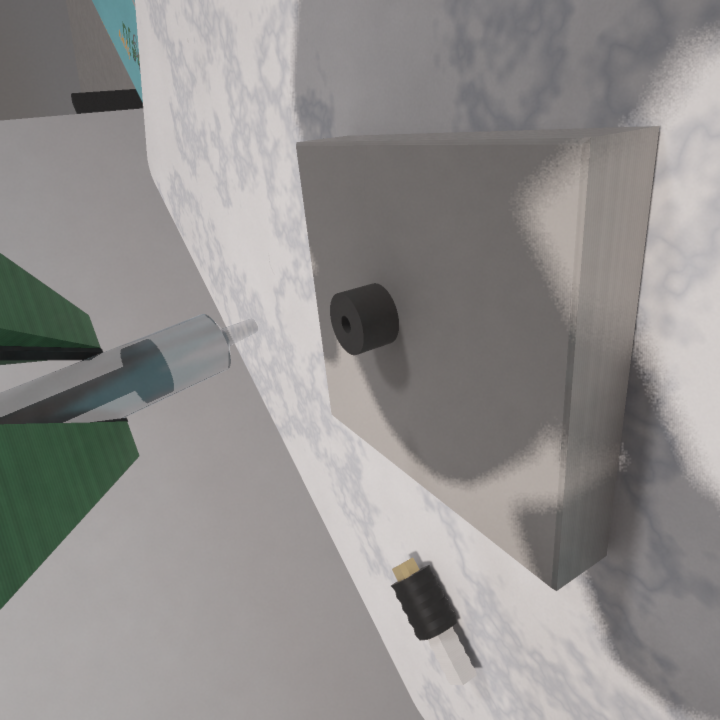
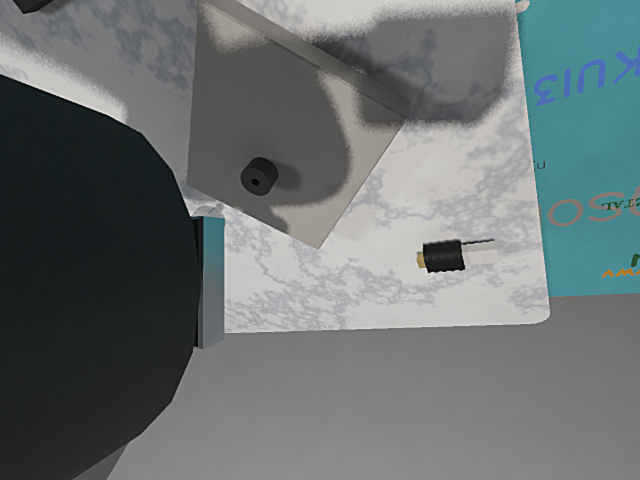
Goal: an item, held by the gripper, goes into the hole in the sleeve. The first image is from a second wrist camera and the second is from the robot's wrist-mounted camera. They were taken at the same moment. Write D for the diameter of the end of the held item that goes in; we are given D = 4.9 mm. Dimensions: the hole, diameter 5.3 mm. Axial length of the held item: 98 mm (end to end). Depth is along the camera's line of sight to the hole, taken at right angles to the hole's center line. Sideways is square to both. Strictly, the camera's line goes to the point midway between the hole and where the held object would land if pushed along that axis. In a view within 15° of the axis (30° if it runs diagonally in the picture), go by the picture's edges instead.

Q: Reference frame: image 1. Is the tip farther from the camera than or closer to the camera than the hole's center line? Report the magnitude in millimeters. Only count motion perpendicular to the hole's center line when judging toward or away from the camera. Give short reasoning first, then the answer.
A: Image 1: tip at (253, 325), hole at (346, 324)
Image 2: tip at (220, 206), hole at (255, 182)
Let g be the gap along the axis, d the offset away from image 1's camera, and s the offset downward in image 1
s ≈ -7.0 mm
In image 1 it looks 23.2 mm out along the axis: 0.89 g + 0.45 d + 0.01 s = 23.2
In image 2 it looks -6.9 mm across the axis (right is positive): 0.58 d + 0.81 s = -6.9
Solving: g = 27.2 mm, d = -2.1 mm
Final answer: Closer, 2.1 mm
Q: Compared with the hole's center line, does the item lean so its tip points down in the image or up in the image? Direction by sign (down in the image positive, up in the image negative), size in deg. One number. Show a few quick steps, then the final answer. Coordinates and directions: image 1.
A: Tip at (253, 325)
50 mm back along its center line: (55, 410)
If it were straight, that would be at (43, 385)
The difference has a component of 27.6 px down in the image
At about 4.63 px/mm, that's 27.6 / 4.63 = 6.0 mm
Its tail end leans asin(6.0 / 50) = 7° that way, so its tip points up in the image
Final answer: -7
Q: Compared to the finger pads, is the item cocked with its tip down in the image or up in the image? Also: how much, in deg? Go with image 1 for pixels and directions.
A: Up, 9 deg
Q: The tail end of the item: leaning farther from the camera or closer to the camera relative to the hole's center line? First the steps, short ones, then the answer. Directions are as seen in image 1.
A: If it were straight, the item would be seen about 73° from end-on
It's seen about 65° from end-on
Its tail end leans 73 - 65 = 8° closer to the camera, so its tip points farther from the camera
Final answer: Closer
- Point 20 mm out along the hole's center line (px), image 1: (283, 343)
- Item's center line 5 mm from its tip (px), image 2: (216, 211)
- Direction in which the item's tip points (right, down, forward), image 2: [0.14, -0.61, 0.78]
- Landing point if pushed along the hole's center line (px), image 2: (243, 177)
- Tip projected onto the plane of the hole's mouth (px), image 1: (342, 300)
